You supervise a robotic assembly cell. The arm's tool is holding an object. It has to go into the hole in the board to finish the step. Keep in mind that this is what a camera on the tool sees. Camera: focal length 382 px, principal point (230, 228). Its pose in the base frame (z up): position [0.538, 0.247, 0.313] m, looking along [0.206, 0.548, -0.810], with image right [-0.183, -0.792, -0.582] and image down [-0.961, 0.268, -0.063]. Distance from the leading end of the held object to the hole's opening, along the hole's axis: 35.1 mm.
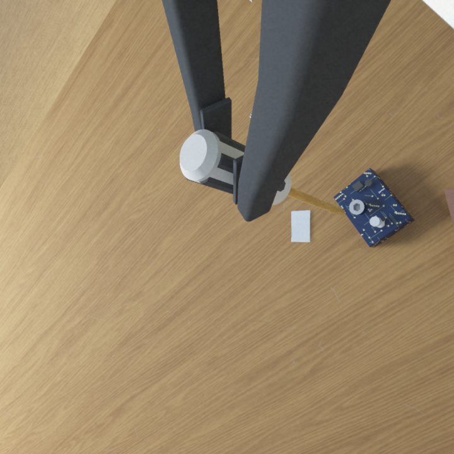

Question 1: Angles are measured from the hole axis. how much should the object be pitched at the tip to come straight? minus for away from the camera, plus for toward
-4°
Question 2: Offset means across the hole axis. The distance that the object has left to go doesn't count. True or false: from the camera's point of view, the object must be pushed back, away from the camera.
True
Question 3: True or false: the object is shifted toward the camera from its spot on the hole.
True
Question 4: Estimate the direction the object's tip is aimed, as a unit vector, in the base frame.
[-0.08, -0.04, -1.00]
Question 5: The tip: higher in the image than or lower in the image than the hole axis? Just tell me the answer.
Lower
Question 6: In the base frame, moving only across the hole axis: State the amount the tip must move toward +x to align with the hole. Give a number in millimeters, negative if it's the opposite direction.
8
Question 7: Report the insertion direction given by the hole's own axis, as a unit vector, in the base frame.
[0.00, 0.00, -1.00]
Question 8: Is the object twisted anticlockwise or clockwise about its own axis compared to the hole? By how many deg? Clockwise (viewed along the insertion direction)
Hard to tell from this view: probably between 21° clockwise and 16° anticlockwise. A closer look or another angle would help.
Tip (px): (342, 212)
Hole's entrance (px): (356, 207)
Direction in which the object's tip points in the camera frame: [0.63, 0.13, 0.77]
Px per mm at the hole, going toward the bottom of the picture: 1.3
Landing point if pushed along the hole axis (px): (357, 216)
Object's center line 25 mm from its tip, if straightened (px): (328, 208)
